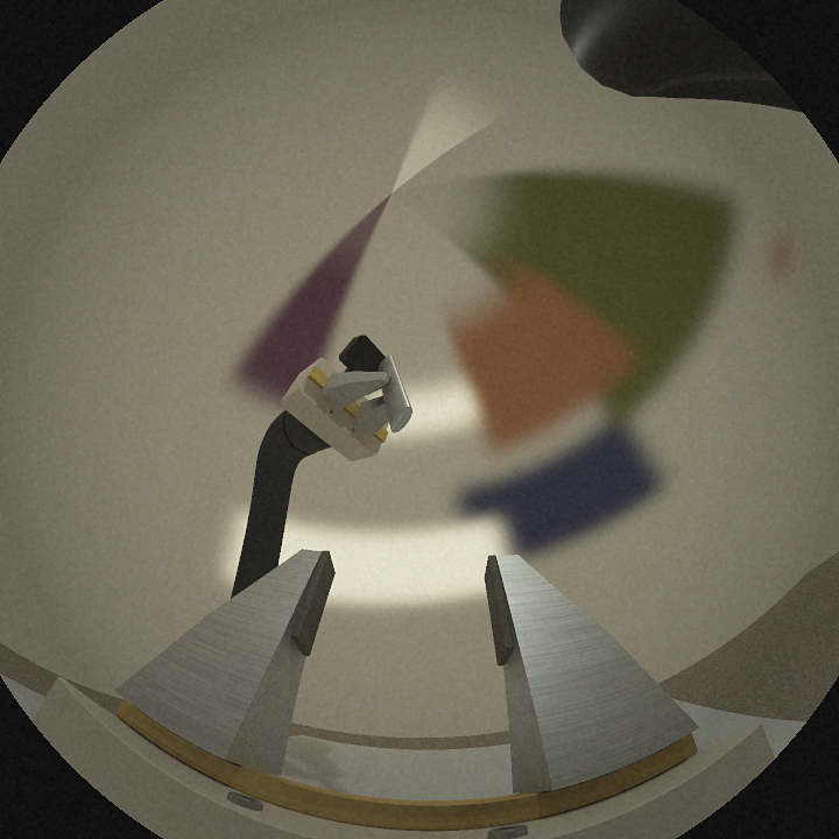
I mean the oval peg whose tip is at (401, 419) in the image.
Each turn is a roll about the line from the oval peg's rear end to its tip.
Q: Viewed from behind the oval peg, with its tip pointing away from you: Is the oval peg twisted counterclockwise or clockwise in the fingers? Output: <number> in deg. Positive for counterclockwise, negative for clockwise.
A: -18
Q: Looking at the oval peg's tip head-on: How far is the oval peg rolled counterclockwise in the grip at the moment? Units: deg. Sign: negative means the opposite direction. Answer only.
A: 18
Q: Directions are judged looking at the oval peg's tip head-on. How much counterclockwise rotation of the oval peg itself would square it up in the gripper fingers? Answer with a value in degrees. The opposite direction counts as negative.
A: -18
